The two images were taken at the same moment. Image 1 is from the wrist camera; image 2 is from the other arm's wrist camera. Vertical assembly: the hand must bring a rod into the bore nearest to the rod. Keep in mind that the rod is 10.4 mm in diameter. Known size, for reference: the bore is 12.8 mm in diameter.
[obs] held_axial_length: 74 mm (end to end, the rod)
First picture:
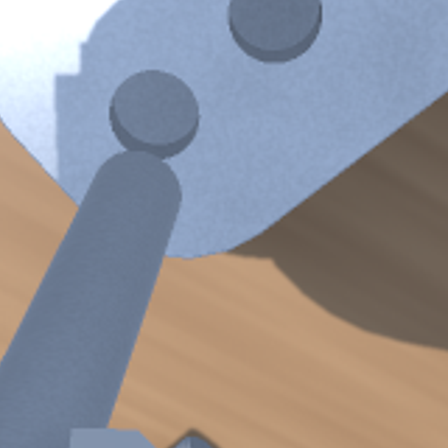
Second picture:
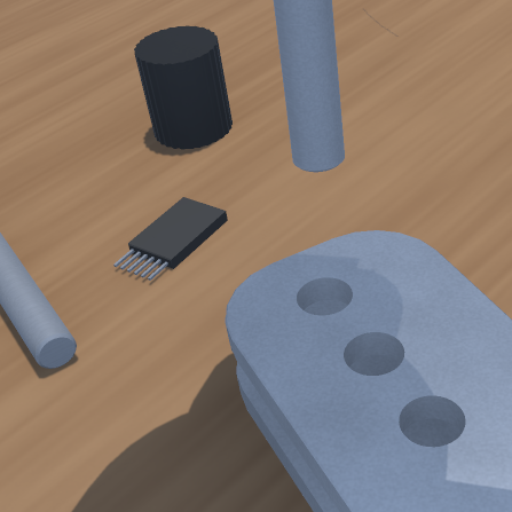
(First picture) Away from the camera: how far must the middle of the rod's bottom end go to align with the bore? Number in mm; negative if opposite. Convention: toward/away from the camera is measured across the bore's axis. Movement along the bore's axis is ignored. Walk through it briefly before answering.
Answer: The first picture: leading end at (137, 192), bore at (154, 115)
The second picture: leading end at (319, 160), bore at (324, 296)
Let g be the gap along the axis, d the offset away from the first picture's camera, and s the offset to the right in the first picture
s ≈ -0.2 mm
In the first picture it looks 8.7 mm out along the axis: 0.3 g + 0.95 d = 8.7
In the second picture it looks 26.7 mm out along the axis: 0.75 g + 0.31 d - 0.59 s = 26.7
Solving: g = 36.4 mm, d = -2.3 mm
So: 2.3

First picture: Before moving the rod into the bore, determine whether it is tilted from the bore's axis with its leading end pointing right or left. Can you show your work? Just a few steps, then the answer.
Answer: Leading end at (137, 192)
50 mm back along its center line: (47, 410)
If it were straight, that would be at (95, 404)
The difference has a component of 46.5 px left
At about 12.1 px/mm, that's 46.5 / 12.1 = 3.8 mm
Its back end leans asin(3.8 / 50) = 4° that way, so its leading end points right
So: Right

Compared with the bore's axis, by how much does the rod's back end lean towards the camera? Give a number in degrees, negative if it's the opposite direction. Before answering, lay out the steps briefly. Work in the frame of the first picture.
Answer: If it were straight, the rod would be seen about 21° from end-on
It's seen about 23° from end-on
Its back end leans 23 - 21 = 2° farther from the camera, so its leading end points closer to the camera
So: -2

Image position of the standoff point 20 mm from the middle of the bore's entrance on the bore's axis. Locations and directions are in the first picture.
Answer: (145, 163)

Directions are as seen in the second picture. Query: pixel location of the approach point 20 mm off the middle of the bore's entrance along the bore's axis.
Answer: (316, 225)

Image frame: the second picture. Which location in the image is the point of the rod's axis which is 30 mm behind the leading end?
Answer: (304, 13)

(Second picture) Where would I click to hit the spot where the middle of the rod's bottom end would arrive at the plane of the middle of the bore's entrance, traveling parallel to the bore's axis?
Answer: (334, 297)

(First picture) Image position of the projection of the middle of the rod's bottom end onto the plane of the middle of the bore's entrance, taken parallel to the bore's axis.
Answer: (156, 99)
